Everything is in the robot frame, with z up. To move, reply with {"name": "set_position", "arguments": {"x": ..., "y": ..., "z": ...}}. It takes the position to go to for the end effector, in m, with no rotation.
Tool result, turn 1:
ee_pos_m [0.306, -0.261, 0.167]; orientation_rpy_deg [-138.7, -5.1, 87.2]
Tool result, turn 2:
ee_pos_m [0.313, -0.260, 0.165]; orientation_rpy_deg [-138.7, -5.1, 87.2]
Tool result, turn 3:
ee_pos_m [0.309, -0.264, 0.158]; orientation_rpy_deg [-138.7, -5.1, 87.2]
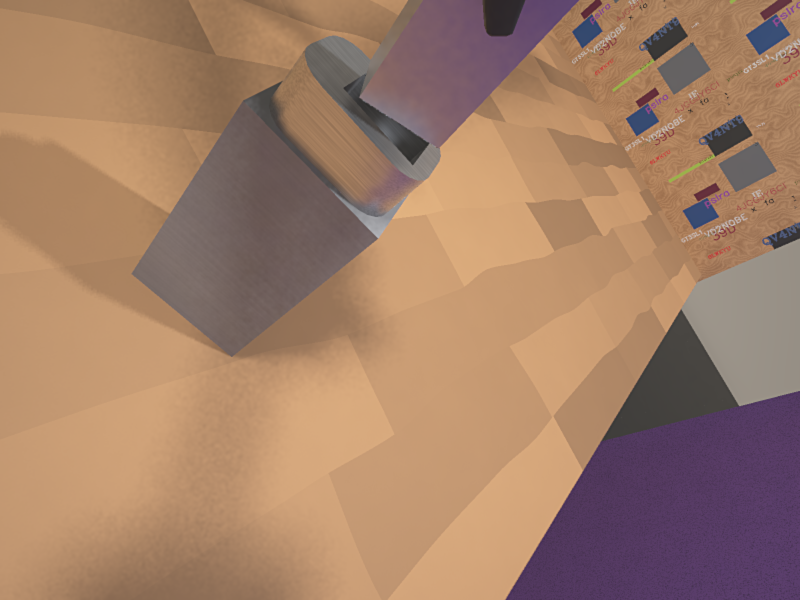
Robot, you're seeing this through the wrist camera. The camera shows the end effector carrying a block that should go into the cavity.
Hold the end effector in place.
{"name": "set_position", "arguments": {"x": 0.309, "y": -0.264, "z": 0.158}}
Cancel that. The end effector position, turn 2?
[0.313, -0.260, 0.165]
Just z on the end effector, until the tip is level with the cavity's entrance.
{"name": "set_position", "arguments": {"x": 0.309, "y": -0.264, "z": 0.152}}
